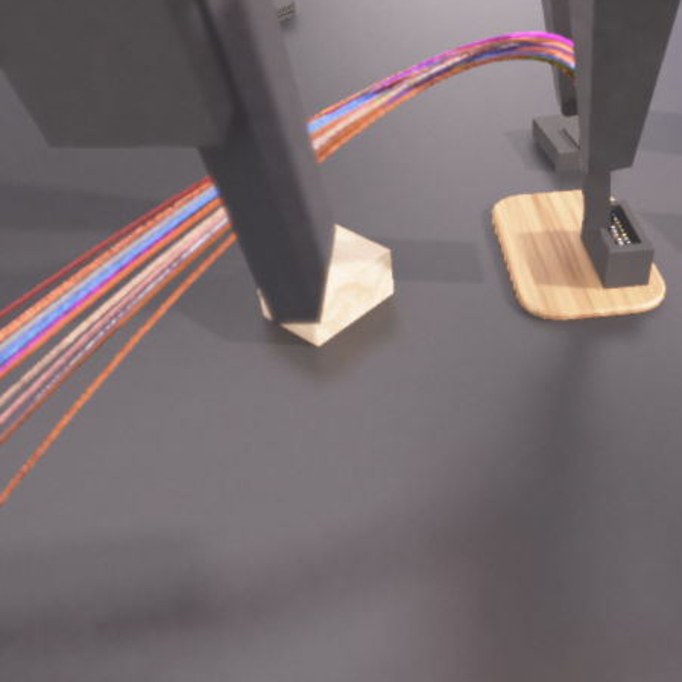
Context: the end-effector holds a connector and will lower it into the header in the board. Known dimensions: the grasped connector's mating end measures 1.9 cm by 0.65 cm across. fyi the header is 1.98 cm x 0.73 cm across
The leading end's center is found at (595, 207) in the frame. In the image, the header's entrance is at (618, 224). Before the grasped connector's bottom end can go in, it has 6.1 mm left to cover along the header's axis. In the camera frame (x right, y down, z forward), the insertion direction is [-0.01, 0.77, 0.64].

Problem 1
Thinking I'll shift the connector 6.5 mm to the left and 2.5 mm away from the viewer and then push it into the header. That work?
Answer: No. That move goes the wrong way. Swing the connector's rear end 6° to the right and 7° away from the viewer, pivoting on its leading end. Twist it 11° anticlockwise, as seen from its rear end. Move the connector 6.5 mm to the right and 2.5 mm away from the viewer. Then slide it straight in.

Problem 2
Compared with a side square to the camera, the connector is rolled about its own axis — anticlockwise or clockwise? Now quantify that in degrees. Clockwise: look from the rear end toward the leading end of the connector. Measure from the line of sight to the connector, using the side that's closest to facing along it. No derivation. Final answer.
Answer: 3° anticlockwise

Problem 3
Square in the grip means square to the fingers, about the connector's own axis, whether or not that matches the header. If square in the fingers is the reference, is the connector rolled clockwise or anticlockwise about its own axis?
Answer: clockwise

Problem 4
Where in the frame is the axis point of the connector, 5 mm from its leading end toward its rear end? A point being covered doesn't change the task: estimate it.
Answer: (595, 191)

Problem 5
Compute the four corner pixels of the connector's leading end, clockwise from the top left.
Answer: (581, 186), (605, 185), (610, 228), (585, 230)

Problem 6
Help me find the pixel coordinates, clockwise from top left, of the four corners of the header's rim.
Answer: (595, 206), (620, 204), (642, 243), (615, 245)

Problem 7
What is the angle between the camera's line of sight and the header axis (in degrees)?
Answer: 58

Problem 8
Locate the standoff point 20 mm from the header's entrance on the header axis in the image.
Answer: (627, 158)

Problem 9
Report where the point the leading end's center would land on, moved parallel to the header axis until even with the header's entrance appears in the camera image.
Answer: (593, 226)

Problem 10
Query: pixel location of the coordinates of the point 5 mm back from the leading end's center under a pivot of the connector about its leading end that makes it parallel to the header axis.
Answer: (597, 190)
